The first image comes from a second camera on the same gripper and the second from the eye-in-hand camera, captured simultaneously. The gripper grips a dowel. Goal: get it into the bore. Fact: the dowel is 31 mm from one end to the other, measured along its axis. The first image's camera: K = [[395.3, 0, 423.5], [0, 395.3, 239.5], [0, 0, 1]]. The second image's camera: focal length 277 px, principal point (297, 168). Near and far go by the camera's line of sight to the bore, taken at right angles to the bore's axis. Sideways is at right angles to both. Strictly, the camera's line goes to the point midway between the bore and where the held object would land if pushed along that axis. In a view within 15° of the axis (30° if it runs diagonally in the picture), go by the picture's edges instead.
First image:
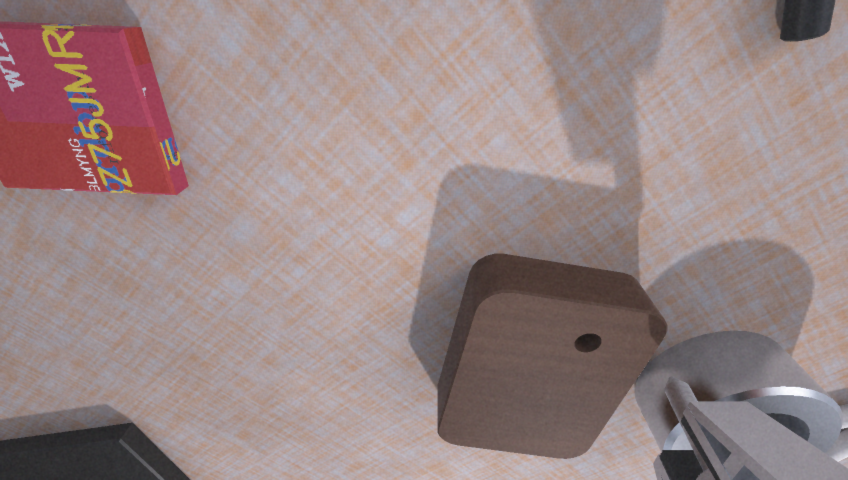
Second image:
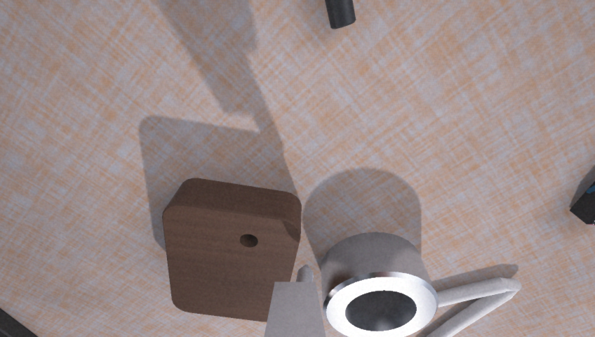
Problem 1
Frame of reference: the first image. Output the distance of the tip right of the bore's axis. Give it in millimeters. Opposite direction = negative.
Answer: 11.5
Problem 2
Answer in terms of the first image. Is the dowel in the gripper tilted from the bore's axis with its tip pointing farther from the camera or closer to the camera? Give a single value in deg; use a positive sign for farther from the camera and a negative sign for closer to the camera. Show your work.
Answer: Tip at (671, 378)
10 mm back along its center line: (692, 419)
If it were straight, that would be at (698, 422)
The difference has a component of 3.3 px closer to the camera
At about 3.13 px/mm, that's 3.3 / 3.13 = 1.1 mm
Its tail end leans asin(1.1 / 10) = 6° that way, so its tip points farther from the camera
Answer: 6
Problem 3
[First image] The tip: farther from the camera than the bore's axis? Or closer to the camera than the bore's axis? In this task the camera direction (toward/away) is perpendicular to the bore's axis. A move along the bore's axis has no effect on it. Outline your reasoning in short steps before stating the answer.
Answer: The first image: tip at (671, 378), bore at (587, 343)
The second image: tip at (306, 265), bore at (248, 240)
Let g be the gap along the axis, d the offset away from the first image's camera, and s the offset to the right in the first image
s ≈ 11.5 mm
In the first image it looks 11.6 mm out along the axis: 0.75 g + 0.65 d - 0.05 s = 11.6
In the second image it looks 18.5 mm across the axis (right is positive): 0.74 d + 0.68 s = 18.5
Solving: g = 3.7 mm, d = 14.4 mm
Answer: Farther
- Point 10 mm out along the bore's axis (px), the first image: (604, 382)
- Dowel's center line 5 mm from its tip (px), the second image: (304, 279)
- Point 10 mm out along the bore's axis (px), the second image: (242, 268)
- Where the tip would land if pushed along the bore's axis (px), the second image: (306, 256)
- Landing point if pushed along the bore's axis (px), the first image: (663, 364)
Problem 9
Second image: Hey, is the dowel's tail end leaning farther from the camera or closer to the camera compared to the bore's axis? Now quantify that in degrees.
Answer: Closer, 2°
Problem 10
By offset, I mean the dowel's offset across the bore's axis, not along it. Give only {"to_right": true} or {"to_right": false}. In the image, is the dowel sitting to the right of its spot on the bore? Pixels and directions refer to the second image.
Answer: {"to_right": true}
